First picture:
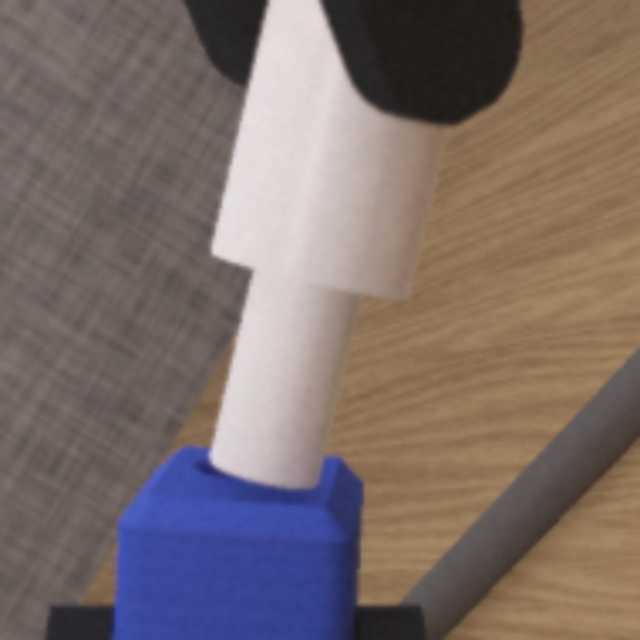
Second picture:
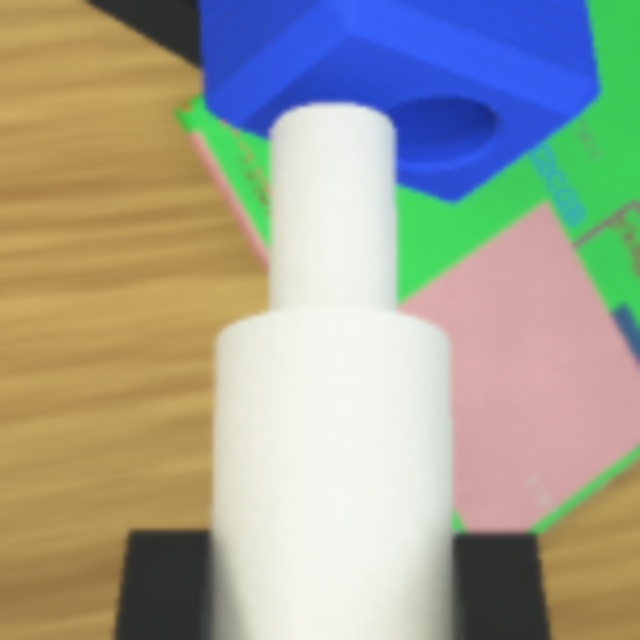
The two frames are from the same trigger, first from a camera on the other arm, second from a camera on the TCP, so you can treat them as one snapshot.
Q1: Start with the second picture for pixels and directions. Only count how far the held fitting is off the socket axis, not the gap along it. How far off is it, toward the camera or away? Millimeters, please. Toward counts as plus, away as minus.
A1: +4.0 mm
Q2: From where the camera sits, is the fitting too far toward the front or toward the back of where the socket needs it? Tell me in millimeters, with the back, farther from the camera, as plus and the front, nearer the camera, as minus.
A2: -4.0 mm
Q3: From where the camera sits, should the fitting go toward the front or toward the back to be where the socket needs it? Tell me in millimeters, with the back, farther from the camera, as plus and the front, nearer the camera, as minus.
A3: +4.0 mm
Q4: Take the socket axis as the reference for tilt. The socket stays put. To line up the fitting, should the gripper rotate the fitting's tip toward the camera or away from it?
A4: Rotate the tip 10° away from the camera.
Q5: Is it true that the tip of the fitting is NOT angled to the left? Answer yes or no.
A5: yes
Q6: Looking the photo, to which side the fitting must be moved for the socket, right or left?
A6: Right
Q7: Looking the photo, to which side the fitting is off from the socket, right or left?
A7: Left
